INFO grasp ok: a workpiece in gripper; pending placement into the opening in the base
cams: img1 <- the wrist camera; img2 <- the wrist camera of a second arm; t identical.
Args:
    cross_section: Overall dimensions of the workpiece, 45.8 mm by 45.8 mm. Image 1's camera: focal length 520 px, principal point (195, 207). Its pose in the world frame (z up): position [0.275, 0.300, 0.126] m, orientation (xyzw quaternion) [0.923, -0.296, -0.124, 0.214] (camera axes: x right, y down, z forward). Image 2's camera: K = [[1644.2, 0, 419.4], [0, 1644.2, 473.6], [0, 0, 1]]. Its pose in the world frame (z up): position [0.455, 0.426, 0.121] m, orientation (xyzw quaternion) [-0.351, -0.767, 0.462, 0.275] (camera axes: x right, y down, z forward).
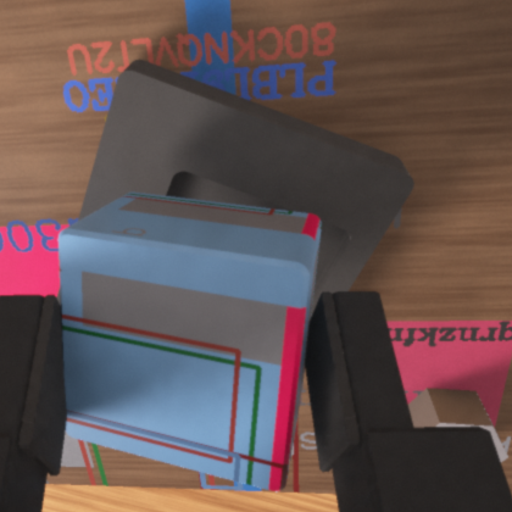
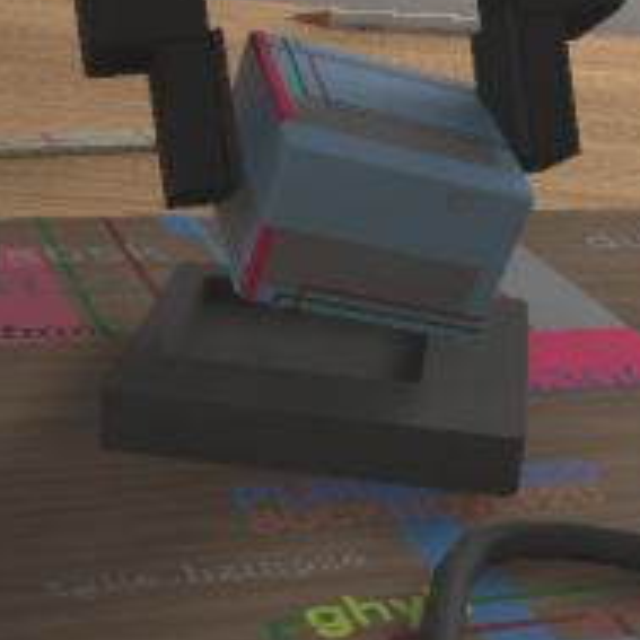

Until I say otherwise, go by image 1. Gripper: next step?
Tilt the workpiece's tail end 12° right and 12° away from the camera, pivoting on its leading end. Roll it 19° clockwise, as seen from its tail end. Move the workpiece 4.0 mm right and 4.4 mm away from the camera. Then slide it straight in.
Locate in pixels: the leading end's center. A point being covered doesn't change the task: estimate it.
(213, 294)
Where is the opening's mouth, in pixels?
(231, 273)
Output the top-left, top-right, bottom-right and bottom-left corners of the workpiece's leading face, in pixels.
(128, 194), (318, 217), (298, 394), (127, 357)
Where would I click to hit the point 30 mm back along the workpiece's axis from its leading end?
(171, 361)
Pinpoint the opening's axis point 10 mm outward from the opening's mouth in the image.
(230, 297)
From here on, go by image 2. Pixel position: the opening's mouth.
(305, 325)
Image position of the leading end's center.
(336, 257)
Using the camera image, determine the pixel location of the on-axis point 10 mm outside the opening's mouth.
(309, 275)
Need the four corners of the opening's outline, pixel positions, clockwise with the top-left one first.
(206, 273), (435, 299), (420, 385), (157, 354)
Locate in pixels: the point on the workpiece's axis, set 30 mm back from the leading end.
(388, 113)
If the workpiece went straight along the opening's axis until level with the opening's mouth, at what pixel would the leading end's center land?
(330, 333)
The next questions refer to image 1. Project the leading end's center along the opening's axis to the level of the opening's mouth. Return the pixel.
(217, 258)
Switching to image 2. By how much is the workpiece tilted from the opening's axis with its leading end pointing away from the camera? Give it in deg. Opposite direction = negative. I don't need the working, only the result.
9
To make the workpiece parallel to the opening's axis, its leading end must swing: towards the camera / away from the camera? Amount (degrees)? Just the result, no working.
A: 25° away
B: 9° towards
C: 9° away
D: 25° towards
B
